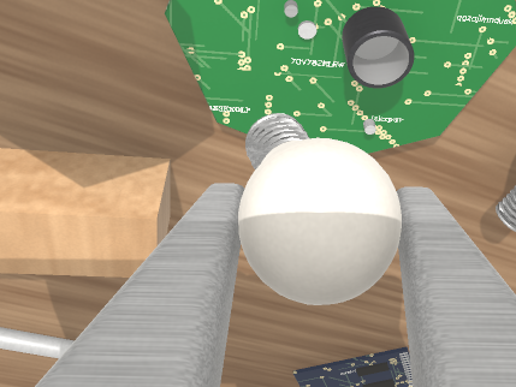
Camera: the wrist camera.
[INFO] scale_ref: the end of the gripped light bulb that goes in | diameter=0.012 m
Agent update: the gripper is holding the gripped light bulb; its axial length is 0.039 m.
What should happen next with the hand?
Swing the gripped light bulb's back end 16.6° to the left and 7.4° away from the viewer, pivoting on its leading end. Move the gripped light bulb 25.2 mm to the right and 4.0 mm away from the viewer. Then slide it straight in.
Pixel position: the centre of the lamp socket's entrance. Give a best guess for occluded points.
(381, 61)
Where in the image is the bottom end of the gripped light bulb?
(274, 139)
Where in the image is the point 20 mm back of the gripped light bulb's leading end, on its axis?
(306, 195)
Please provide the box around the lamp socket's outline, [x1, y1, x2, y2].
[353, 36, 409, 84]
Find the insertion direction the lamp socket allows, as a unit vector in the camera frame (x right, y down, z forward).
[-0.07, -0.57, 0.82]
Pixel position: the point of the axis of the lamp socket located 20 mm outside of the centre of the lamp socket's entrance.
(396, 110)
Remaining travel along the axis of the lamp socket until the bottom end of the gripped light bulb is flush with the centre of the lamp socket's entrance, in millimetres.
28.5 mm
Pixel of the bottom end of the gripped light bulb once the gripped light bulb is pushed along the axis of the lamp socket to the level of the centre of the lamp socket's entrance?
(273, 63)
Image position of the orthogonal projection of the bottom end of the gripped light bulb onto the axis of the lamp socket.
(403, 135)
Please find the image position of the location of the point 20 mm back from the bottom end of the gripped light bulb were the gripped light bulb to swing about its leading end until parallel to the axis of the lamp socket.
(274, 215)
